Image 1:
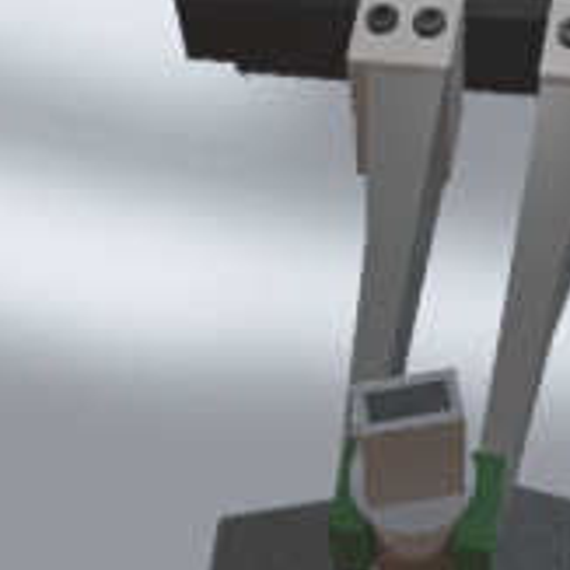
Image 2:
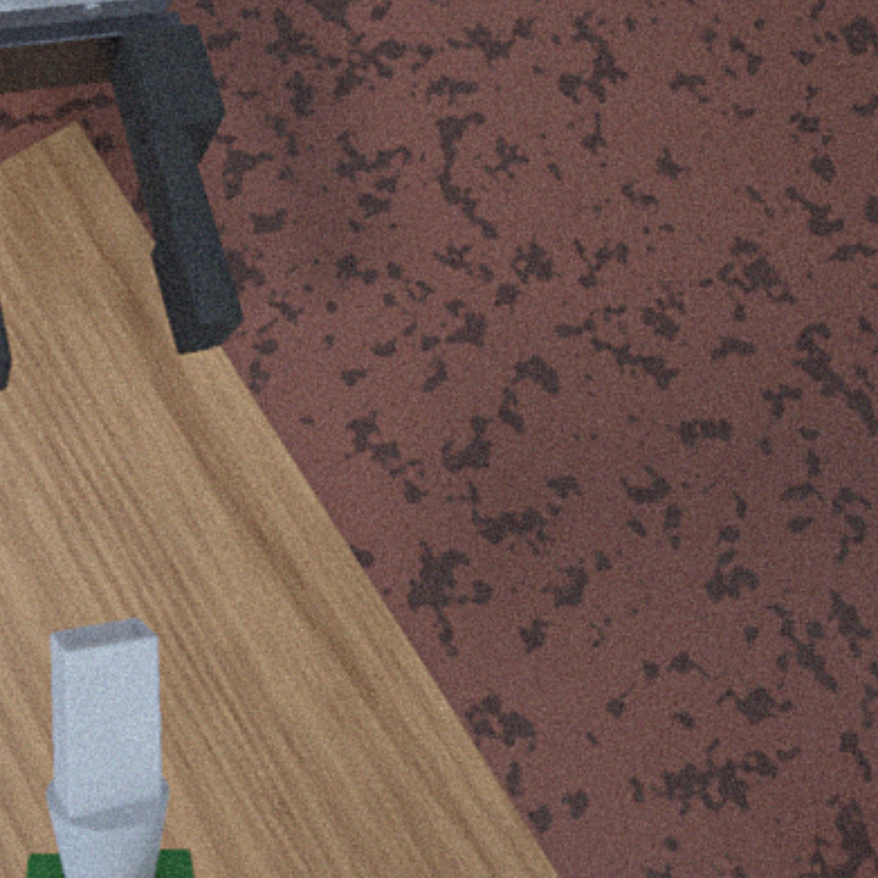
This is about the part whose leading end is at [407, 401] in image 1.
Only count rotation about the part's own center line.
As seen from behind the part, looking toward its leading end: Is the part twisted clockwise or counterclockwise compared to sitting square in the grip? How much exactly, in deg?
clockwise, 19°
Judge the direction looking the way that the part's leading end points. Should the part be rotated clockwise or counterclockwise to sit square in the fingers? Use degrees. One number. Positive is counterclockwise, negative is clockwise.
19
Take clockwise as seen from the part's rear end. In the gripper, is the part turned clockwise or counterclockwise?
clockwise
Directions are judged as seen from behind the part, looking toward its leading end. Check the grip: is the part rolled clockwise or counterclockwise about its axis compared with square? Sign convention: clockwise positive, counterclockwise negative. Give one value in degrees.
19
